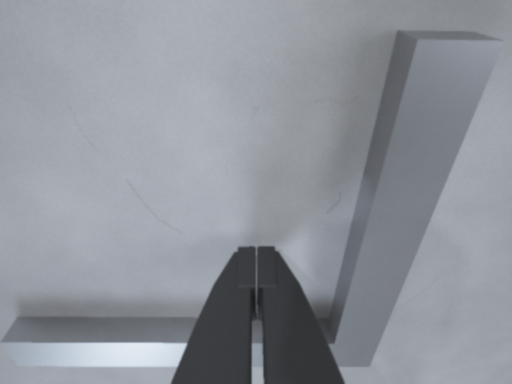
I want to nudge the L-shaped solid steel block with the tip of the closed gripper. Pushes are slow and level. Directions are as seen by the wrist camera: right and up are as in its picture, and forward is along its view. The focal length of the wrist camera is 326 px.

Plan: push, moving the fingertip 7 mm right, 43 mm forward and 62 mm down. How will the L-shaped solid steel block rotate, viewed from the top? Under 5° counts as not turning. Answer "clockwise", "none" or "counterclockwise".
none

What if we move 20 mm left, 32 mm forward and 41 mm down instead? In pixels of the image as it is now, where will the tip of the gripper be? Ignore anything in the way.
(212, 337)

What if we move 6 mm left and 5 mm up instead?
(239, 250)

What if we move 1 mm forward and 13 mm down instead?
(256, 297)
